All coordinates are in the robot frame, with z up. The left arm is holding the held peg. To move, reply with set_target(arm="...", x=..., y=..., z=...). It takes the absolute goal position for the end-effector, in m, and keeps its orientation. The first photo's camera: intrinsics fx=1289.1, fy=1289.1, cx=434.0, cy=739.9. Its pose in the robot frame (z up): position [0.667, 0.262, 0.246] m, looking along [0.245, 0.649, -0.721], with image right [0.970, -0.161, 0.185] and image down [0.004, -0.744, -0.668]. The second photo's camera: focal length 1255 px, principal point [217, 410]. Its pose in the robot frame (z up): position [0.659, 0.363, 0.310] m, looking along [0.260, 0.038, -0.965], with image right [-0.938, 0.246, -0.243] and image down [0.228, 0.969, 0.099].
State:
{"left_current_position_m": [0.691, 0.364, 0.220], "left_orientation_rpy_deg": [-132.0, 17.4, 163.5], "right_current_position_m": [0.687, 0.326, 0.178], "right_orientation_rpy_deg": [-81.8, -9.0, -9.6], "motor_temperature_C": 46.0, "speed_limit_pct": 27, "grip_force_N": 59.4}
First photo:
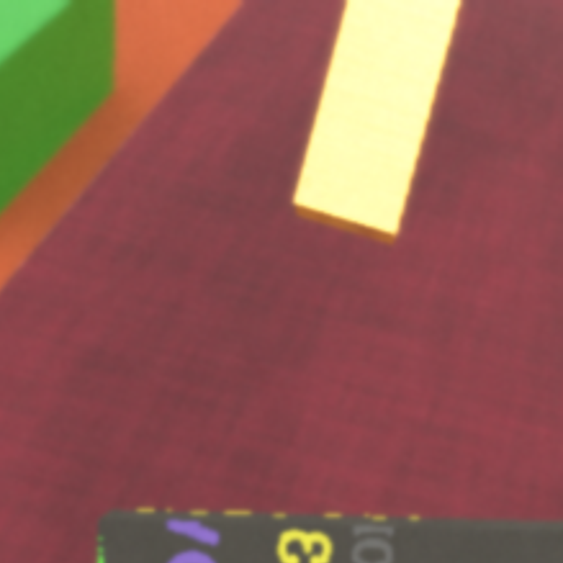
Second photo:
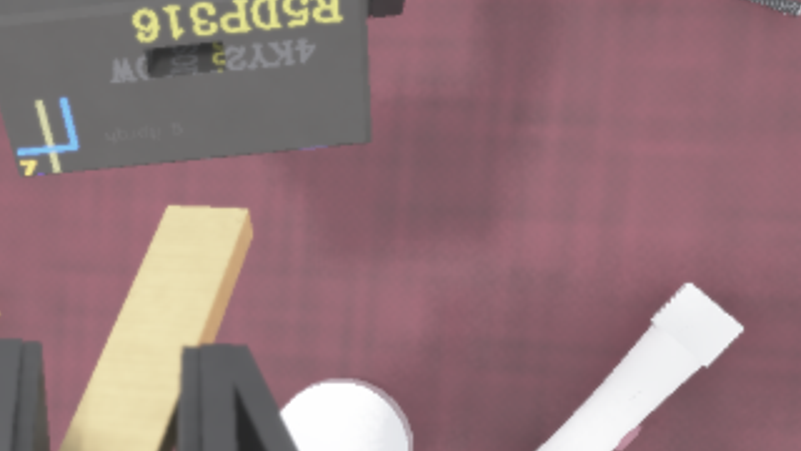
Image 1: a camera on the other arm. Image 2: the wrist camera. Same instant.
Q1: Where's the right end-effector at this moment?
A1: [0.687, 0.326, 0.178]
